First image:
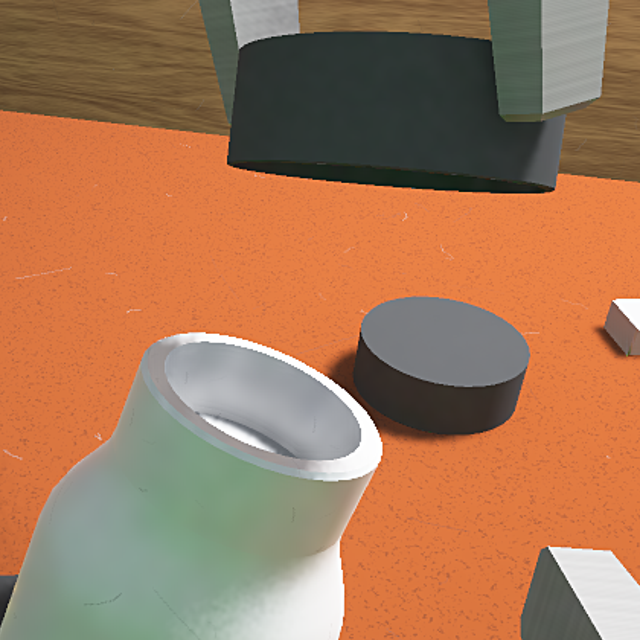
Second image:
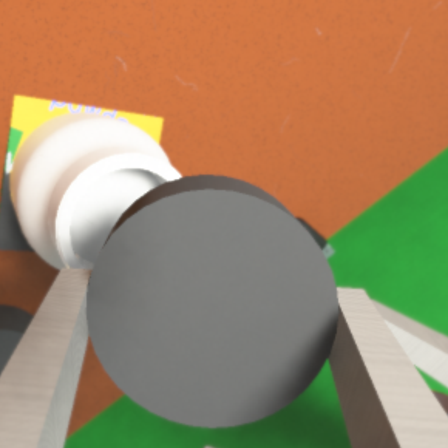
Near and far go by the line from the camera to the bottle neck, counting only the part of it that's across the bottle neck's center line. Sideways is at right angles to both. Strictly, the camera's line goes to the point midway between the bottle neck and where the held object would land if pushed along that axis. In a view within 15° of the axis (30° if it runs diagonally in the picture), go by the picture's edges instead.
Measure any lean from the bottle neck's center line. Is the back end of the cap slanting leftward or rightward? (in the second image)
It slants leftward.
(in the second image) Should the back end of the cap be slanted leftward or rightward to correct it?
It should be slanted rightward.
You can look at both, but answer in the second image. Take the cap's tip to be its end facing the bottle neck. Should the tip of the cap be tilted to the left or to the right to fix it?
The tip should be tilted to the left.
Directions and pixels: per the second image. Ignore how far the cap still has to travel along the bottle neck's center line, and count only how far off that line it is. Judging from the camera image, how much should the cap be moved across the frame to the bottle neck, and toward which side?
5 mm toward the left
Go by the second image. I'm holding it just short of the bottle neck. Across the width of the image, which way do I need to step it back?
To the left.
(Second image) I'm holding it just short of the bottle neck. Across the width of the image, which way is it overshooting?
To the right.
